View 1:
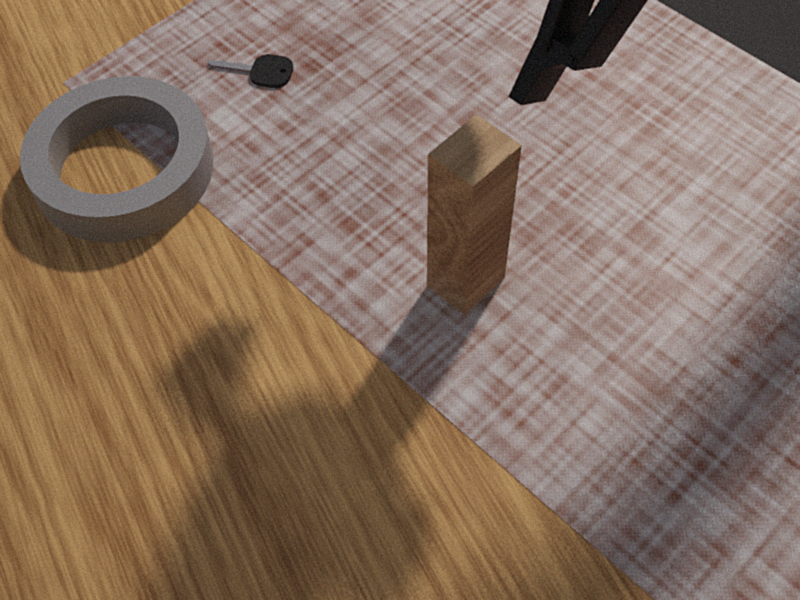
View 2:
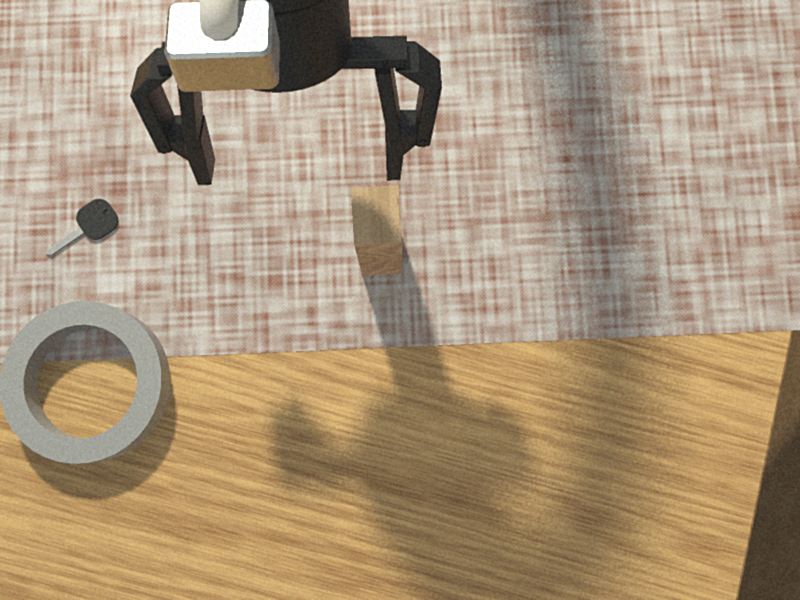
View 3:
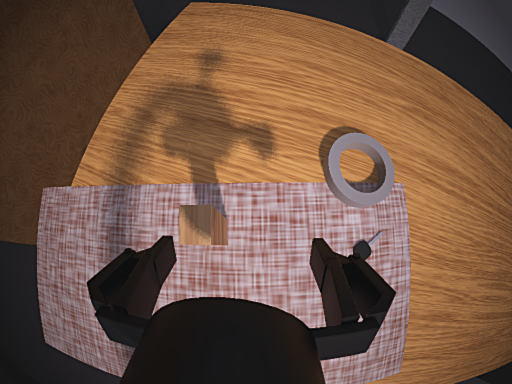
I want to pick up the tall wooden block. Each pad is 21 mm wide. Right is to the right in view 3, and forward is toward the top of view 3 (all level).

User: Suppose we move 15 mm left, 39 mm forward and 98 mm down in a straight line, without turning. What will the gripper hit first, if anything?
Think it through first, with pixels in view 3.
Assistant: Path of the gripper's tip: (241, 252) to (234, 215)
Height above the table: 136 mm to 38 mm
After 25 mm, a finger hits the tall wooden block at (178, 244).
Answer: The tall wooden block
